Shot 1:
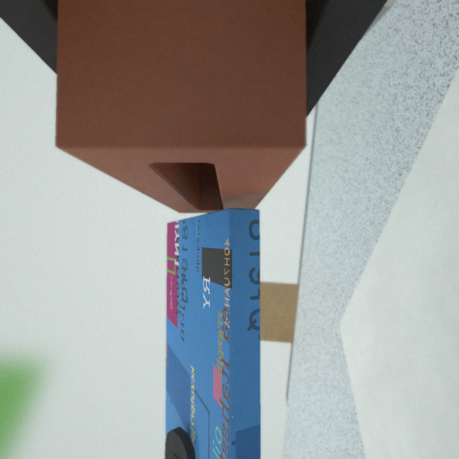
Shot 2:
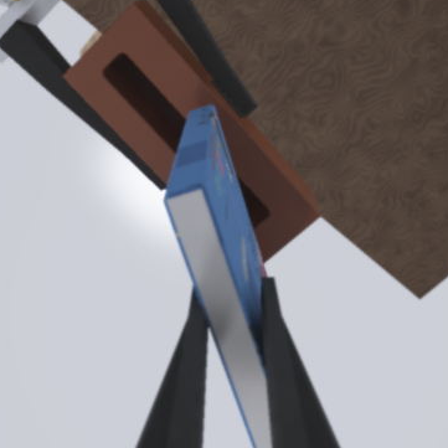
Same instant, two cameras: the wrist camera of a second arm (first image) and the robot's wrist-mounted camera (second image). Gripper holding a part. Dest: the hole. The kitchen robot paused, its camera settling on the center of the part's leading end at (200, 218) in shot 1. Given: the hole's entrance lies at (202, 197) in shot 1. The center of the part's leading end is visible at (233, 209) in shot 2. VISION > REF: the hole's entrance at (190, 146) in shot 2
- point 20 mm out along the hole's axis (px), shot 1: (202, 259)
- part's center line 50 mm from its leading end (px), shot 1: (199, 338)
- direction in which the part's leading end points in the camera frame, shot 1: [0.00, -1.00, 0.04]
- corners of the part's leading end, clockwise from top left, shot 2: (187, 112), (213, 103), (273, 296), (250, 302)
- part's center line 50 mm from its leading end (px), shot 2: (234, 254)
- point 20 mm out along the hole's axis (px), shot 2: (187, 158)
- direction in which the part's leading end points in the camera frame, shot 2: [-0.02, -0.44, 0.90]
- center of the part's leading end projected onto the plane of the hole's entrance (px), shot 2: (233, 206)
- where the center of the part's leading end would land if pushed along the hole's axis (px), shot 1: (200, 207)
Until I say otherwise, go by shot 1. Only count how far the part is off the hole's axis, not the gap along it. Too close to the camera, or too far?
Too far.
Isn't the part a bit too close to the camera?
No
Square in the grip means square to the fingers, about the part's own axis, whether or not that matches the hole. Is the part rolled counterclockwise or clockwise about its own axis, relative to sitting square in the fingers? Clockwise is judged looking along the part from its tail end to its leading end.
counterclockwise
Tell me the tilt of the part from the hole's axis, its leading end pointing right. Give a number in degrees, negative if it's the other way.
0
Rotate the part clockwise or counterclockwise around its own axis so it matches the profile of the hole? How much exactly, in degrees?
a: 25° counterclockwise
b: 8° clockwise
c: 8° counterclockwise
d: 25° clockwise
a
